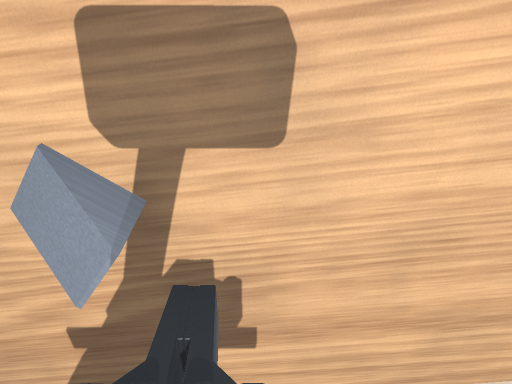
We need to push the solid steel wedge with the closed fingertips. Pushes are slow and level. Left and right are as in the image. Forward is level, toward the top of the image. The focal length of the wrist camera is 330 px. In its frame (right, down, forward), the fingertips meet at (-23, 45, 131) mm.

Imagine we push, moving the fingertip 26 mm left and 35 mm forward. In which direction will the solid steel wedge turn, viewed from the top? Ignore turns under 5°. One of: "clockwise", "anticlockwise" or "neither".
anticlockwise

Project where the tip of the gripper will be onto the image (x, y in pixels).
(109, 236)

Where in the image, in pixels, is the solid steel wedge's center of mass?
(82, 225)

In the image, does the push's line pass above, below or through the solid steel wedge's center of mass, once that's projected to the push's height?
Above it

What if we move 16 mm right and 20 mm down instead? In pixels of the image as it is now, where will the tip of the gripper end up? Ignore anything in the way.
(238, 269)

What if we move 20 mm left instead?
(144, 306)

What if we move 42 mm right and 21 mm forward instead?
(306, 266)

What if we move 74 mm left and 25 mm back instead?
(32, 346)
